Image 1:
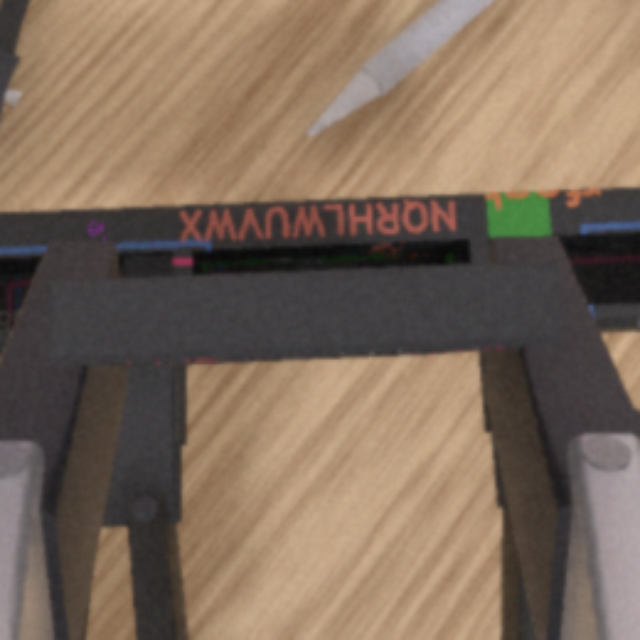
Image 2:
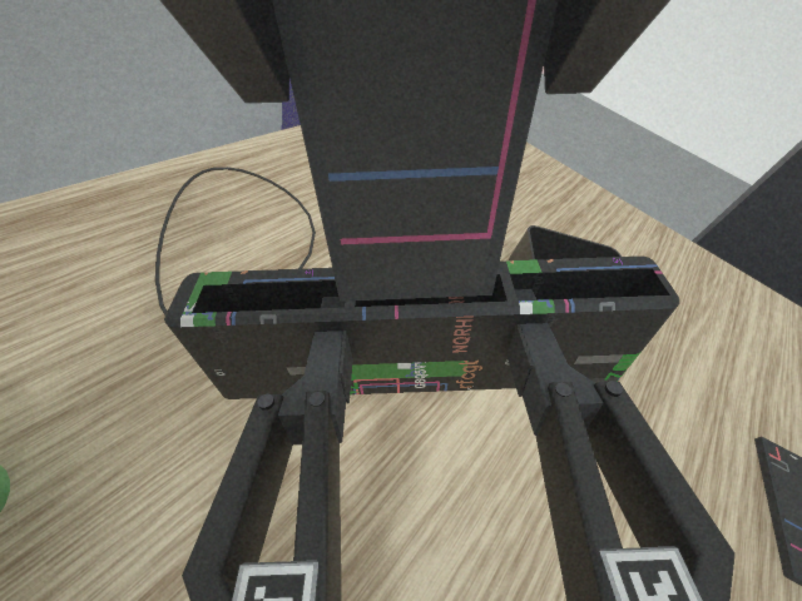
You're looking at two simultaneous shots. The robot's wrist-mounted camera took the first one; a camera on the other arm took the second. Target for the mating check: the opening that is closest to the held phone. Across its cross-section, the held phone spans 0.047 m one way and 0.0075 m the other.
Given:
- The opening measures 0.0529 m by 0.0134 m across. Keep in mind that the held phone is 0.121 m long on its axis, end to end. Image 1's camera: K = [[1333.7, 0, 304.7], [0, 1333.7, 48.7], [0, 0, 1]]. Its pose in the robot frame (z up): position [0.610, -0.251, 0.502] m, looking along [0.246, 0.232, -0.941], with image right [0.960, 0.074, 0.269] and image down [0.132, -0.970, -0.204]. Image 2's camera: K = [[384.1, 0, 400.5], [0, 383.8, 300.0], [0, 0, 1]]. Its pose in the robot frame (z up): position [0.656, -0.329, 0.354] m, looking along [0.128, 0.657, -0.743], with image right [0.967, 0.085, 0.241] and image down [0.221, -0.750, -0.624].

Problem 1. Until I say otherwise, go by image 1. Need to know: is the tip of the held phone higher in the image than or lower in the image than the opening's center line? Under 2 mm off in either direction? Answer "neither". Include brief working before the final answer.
Tip at (304, 338), opening at (332, 280)
Gap along the axis ≈ 11.6 mm
Pushed straight in, it lands at (304, 340)
Its miss has a component of 60.1 px toward the bottom of the picture
Scale that way ≈ 5.41 px/mm
Offset = 60.1 / 5.41 = 11.1 mm
Answer: Lower
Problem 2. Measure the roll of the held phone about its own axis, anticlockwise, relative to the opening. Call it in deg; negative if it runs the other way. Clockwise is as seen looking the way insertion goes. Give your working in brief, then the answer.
Across its tip, its midline runs from (177, 344) to (431, 333)
Matched to the opening, that would run from (177, 344) to (431, 333)
So it's rolled about 0°
Answer: 0
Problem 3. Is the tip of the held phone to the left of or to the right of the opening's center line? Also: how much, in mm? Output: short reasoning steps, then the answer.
Tip at (304, 338), opening at (332, 280)
Gap along the axis ≈ 11.6 mm
Pushed straight in, it lands at (304, 340)
Its miss has a component of 28.5 px to the left
Scale that way ≈ 5.32 px/mm
Offset = 28.5 / 5.32 = 5.4 mm
Answer: 5.4 mm left
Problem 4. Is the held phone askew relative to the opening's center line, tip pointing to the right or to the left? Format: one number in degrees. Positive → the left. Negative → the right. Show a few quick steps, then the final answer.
Tip at (304, 338)
50 mm back along its center line: (304, 331)
If it were straight, that would be at (306, 331)
The difference has a component of 1.8 px to the left
At about 7.03 px/mm, that's 1.8 / 7.03 = 0.3 mm
Its rear end leans asin(0.3 / 50) = 0° that way
Answer: 0
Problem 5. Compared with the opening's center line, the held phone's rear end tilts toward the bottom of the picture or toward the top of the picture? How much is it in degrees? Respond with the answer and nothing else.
0°
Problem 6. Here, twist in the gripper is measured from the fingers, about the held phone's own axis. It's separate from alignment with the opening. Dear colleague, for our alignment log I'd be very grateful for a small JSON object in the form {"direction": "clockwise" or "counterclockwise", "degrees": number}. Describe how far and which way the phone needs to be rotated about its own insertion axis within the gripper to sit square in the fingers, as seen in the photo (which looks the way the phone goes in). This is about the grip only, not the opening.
{"direction": "clockwise", "degrees": 2}
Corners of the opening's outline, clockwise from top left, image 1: (191, 250), (469, 238), (474, 310), (193, 321)
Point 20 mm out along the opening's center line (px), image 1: (335, 272)
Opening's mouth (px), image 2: (429, 290)
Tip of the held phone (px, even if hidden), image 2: (415, 291)
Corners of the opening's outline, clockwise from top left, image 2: (356, 279), (499, 274), (507, 301), (354, 307)
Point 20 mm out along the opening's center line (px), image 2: (431, 247)
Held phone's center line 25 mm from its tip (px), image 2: (415, 227)
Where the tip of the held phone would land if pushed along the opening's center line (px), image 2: (415, 314)
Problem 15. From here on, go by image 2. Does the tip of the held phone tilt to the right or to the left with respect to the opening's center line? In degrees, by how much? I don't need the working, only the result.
0°
